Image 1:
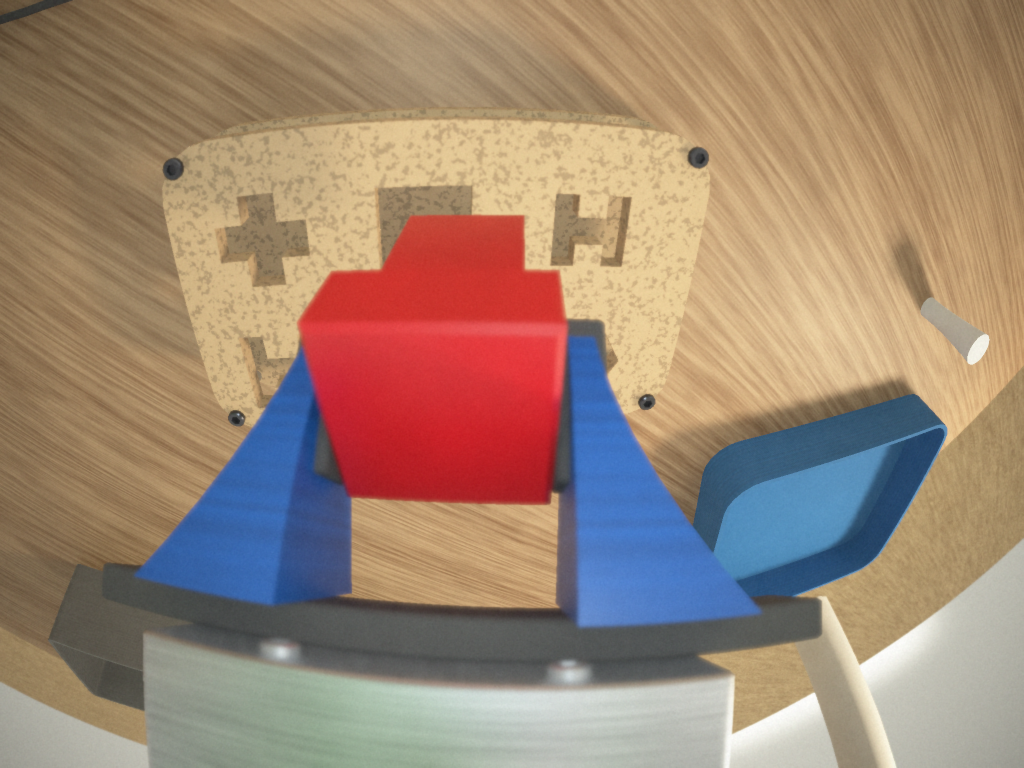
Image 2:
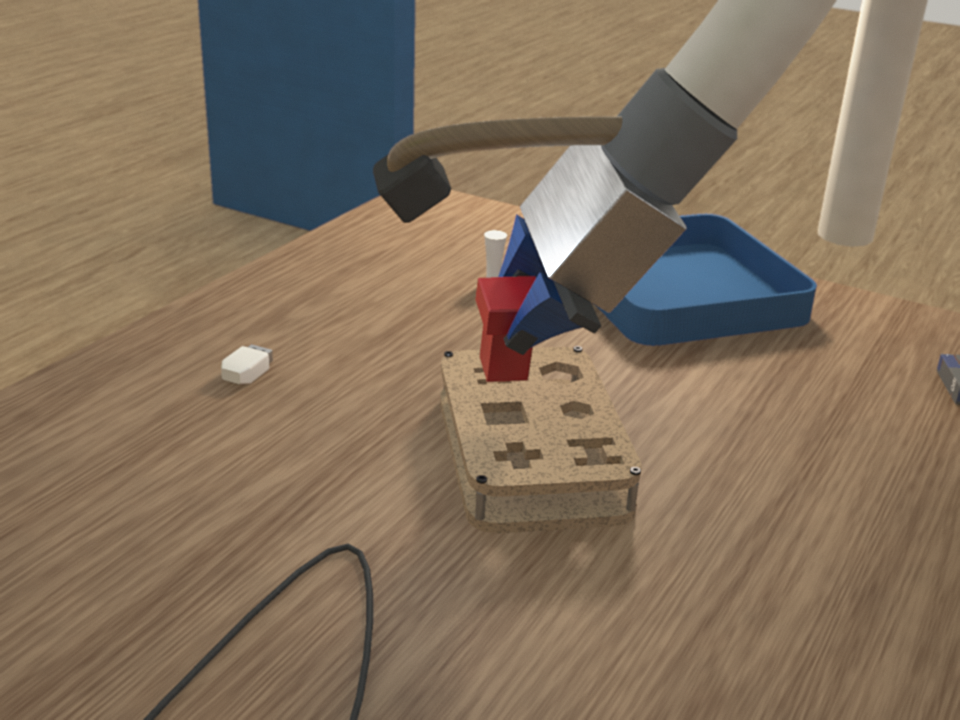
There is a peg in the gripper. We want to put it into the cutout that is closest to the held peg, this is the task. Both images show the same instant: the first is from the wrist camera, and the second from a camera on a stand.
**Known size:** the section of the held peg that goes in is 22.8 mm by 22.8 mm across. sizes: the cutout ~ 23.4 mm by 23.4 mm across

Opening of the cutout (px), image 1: (424, 231)
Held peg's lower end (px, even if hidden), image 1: (469, 263)
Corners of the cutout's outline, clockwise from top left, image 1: (374, 188), (472, 185), (471, 273), (380, 276)
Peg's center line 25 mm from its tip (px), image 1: (456, 325)
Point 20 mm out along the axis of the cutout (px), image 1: (422, 263)
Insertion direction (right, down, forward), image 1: [-0.13, -0.59, 0.80]
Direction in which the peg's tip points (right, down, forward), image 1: [0.02, -0.62, 0.79]
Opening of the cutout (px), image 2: (504, 413)
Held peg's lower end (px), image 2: (503, 370)
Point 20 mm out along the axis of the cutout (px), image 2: (506, 381)
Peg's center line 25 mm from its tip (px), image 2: (508, 333)
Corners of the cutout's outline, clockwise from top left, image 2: (480, 403), (521, 401), (529, 423), (486, 425)
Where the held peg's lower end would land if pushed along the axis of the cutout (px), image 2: (501, 403)
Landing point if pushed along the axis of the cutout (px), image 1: (464, 229)

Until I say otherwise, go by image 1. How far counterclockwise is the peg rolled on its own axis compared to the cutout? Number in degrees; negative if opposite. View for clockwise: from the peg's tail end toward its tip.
2

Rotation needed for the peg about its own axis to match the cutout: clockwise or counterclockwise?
Clockwise

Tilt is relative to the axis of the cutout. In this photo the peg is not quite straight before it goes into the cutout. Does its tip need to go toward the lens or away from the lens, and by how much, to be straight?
Away from the lens, 2°

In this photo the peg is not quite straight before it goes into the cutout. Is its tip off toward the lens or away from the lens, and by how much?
Toward the lens, 2°

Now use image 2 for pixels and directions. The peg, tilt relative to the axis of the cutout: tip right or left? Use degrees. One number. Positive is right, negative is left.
-3

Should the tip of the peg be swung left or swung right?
It should be swung right.

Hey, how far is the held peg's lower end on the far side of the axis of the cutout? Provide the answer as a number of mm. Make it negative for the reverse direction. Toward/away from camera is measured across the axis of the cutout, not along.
10

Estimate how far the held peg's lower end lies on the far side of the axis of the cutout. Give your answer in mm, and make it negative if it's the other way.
10
